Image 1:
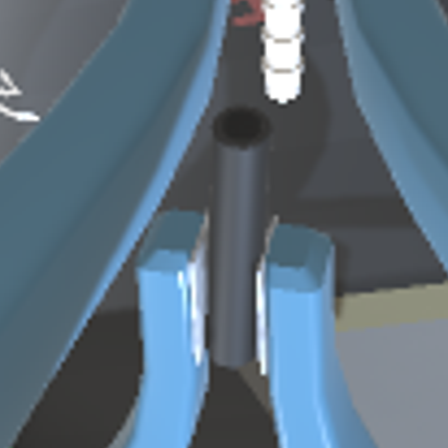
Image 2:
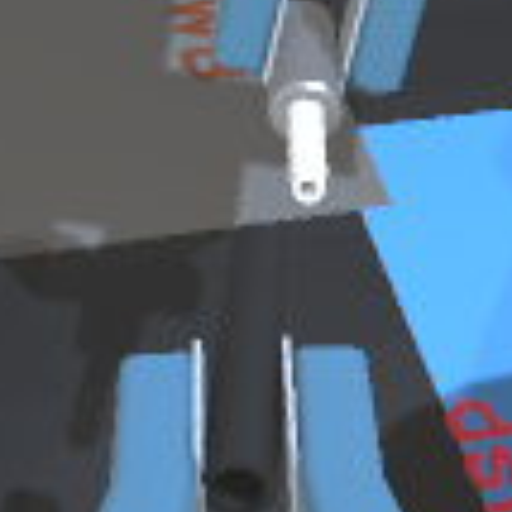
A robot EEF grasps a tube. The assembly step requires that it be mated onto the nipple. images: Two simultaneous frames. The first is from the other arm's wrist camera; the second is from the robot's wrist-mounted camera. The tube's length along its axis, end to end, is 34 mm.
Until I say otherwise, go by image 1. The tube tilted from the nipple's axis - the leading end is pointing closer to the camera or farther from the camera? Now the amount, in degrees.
2° closer
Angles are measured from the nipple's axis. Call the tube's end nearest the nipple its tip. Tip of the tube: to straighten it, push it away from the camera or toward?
Away
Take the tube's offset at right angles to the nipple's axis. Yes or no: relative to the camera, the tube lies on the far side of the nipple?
Yes
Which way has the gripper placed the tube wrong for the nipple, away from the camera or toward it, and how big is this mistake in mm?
Away from the camera, 3.3 mm.
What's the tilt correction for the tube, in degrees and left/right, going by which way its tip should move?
3° left
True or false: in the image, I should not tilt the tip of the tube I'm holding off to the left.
False
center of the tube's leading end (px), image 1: (242, 125)
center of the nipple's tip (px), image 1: (282, 90)
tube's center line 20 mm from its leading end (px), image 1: (236, 255)
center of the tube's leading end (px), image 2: (260, 247)
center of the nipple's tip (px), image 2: (308, 189)
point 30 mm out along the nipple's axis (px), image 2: (316, 367)
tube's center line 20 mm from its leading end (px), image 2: (248, 375)
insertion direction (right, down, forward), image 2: [0.00, -0.47, 0.88]
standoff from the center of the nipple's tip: 0.0076 m
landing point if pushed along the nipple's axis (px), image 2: (260, 207)
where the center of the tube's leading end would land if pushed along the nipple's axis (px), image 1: (241, 70)
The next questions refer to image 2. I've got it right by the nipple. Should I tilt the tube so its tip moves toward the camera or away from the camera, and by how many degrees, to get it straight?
Tip away from the camera, 2°
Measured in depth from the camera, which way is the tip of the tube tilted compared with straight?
Toward the camera
